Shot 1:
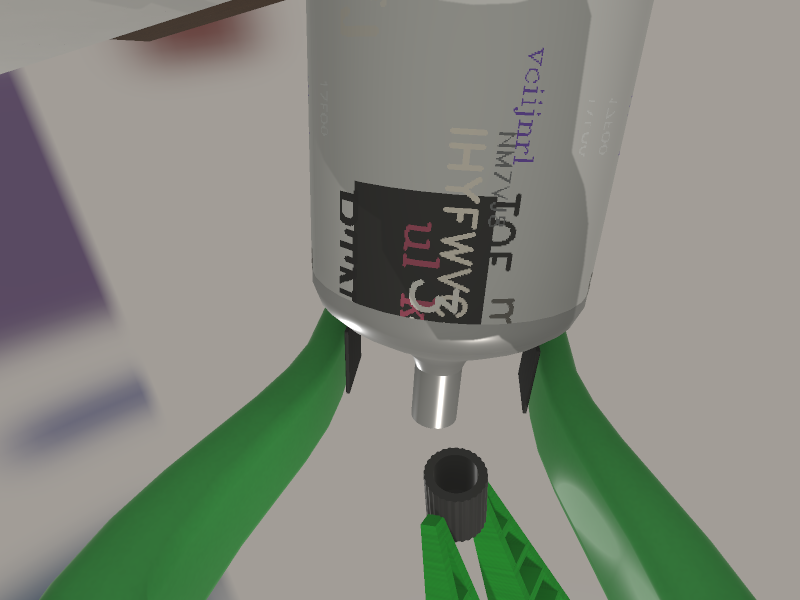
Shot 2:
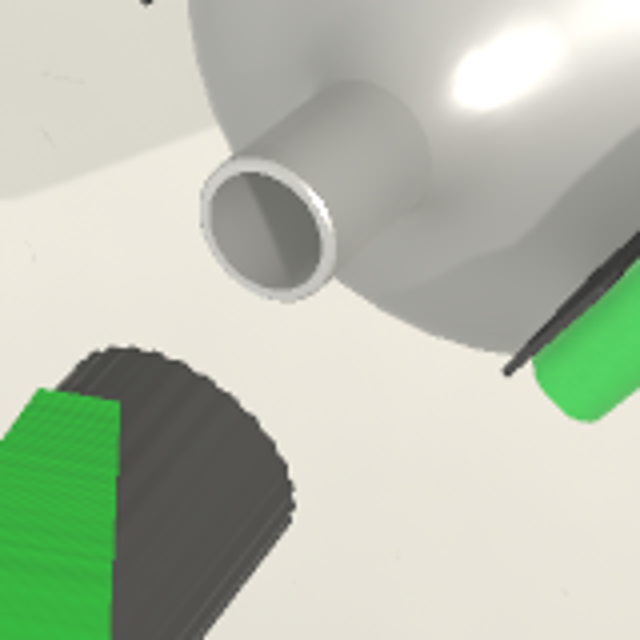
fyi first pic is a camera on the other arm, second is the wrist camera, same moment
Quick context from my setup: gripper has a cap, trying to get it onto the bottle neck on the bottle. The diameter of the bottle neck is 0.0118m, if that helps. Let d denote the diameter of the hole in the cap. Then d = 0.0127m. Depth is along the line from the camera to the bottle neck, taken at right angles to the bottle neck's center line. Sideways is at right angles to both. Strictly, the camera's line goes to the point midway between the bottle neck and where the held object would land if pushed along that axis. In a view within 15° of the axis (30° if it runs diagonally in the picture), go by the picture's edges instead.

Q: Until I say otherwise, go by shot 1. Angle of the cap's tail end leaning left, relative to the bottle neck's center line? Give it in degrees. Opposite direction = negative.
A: -5
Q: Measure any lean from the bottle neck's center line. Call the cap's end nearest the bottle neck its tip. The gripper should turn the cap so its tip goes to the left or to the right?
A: So the tip goes to the right.
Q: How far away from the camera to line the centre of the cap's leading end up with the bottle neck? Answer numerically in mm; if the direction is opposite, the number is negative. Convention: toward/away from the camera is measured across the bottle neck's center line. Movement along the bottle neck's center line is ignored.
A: -1.8
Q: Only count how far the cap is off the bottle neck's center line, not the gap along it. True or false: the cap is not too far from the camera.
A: False
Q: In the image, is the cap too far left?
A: No
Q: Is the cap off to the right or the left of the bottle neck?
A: It's off to the right.
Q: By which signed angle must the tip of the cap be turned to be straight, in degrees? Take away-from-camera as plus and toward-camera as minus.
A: +12°
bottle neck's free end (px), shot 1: (433, 415)
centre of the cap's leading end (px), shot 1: (455, 473)
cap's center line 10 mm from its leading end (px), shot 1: (455, 494)
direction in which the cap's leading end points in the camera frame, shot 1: [-0.07, -0.82, -0.57]
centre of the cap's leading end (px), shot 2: (182, 448)
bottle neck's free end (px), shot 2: (265, 231)
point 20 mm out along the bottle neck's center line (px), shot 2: (113, 356)
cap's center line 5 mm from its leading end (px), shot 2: (140, 497)
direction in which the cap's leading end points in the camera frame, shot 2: [0.47, -0.64, 0.61]
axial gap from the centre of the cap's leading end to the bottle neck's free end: 20.0 mm
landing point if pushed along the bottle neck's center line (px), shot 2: (325, 316)
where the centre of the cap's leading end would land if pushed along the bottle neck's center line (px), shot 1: (462, 414)
